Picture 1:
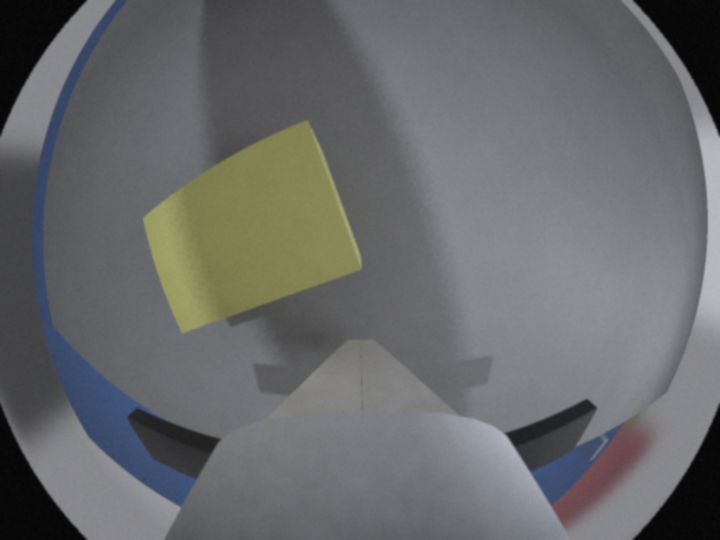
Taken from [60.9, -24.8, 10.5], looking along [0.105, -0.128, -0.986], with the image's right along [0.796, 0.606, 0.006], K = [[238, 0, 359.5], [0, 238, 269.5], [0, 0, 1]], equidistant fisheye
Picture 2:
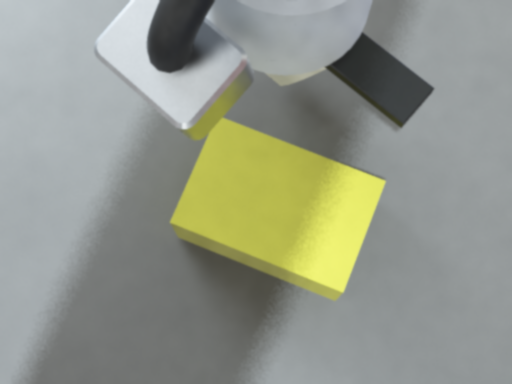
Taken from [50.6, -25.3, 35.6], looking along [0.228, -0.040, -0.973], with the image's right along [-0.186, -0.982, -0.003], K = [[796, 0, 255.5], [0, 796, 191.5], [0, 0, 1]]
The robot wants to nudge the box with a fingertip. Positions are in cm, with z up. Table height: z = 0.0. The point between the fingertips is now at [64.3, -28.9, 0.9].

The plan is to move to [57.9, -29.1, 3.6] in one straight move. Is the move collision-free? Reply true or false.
false

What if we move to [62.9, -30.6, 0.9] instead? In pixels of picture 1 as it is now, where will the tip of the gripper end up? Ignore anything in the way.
[315, 359]
